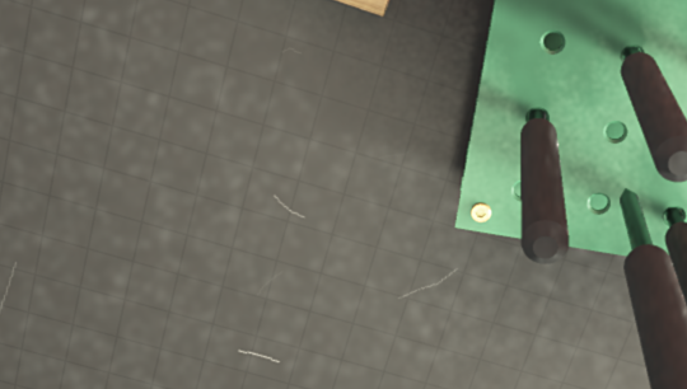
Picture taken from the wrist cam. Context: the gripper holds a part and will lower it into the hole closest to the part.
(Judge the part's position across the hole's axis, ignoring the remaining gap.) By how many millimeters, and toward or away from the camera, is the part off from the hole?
2 mm away from the camera.
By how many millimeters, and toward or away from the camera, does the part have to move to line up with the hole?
2 mm toward the camera.
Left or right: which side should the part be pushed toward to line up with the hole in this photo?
right
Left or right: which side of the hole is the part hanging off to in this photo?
left
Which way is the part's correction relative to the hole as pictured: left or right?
Right
